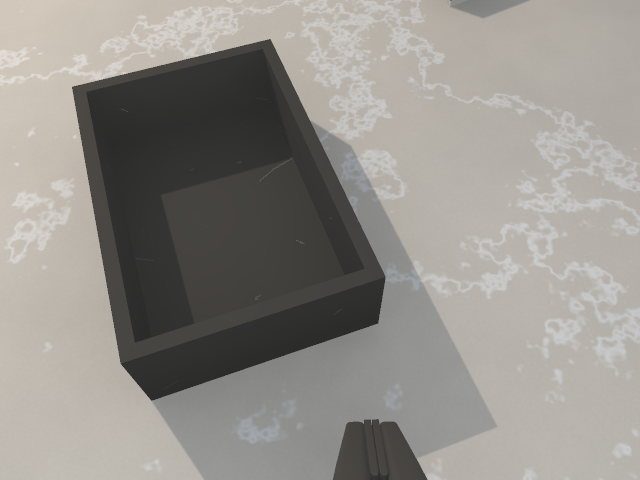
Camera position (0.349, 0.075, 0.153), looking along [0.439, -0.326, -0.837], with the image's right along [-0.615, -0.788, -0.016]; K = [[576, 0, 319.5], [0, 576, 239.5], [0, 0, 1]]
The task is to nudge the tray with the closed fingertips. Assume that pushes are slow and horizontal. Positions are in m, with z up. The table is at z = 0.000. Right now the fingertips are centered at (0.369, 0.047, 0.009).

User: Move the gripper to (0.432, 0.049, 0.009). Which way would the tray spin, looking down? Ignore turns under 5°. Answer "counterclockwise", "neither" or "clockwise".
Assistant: clockwise

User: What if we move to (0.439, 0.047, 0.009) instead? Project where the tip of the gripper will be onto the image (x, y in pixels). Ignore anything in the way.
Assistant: (216, 258)
